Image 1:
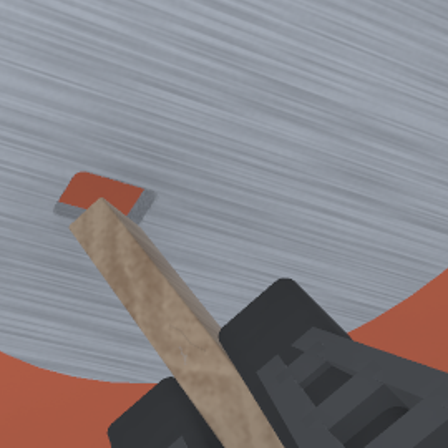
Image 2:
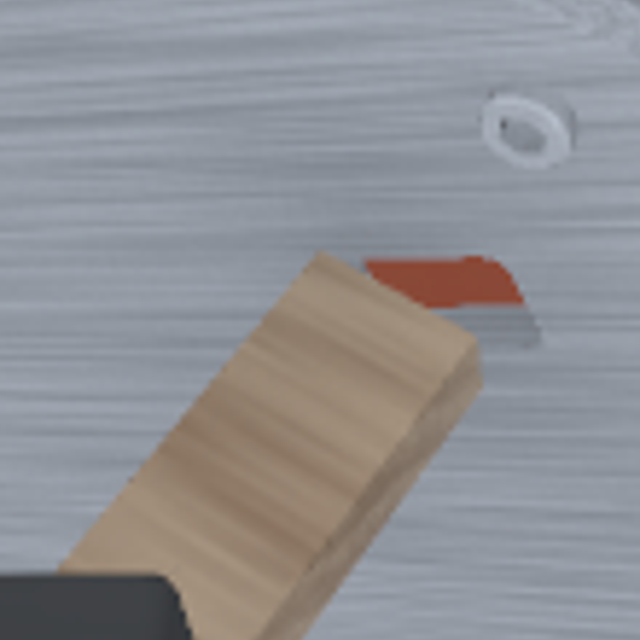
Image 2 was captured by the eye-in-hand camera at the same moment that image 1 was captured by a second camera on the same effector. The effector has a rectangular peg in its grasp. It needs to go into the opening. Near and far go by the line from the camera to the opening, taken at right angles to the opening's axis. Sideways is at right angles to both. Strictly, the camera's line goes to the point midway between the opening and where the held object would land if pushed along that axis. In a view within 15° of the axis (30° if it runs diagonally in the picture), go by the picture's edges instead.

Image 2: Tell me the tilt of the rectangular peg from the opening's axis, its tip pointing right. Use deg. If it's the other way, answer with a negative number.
9.7
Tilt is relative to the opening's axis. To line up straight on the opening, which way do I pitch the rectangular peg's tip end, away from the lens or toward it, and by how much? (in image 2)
Away from the lens, 10.4°
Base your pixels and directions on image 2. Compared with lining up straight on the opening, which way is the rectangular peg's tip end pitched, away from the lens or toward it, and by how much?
Toward the lens, 10.4°
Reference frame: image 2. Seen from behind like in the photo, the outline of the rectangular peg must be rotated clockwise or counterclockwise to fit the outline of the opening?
counterclockwise
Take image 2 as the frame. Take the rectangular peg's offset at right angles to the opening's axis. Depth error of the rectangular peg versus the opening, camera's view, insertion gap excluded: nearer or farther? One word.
nearer
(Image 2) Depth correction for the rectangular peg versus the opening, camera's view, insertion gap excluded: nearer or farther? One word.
farther
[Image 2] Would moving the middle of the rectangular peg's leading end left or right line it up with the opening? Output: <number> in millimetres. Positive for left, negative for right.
-1.2
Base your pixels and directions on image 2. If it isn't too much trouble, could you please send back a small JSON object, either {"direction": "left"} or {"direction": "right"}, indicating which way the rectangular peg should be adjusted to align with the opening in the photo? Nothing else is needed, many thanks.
{"direction": "right"}
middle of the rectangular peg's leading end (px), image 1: [105, 228]
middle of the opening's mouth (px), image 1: [106, 204]
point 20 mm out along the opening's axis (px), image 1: [160, 316]
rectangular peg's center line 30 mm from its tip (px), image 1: [253, 423]
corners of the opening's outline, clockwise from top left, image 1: [78, 170], [160, 194], [132, 236], [51, 214]
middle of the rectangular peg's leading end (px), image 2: [400, 319]
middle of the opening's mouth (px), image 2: [430, 306]
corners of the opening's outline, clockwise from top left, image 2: [316, 262], [499, 259], [547, 351], [366, 349]
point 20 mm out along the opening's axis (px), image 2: [279, 602]
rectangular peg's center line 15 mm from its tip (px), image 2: [234, 534]
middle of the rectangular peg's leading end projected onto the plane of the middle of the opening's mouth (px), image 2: [418, 284]
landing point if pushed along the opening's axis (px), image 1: [99, 214]
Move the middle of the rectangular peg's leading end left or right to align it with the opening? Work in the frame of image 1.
right
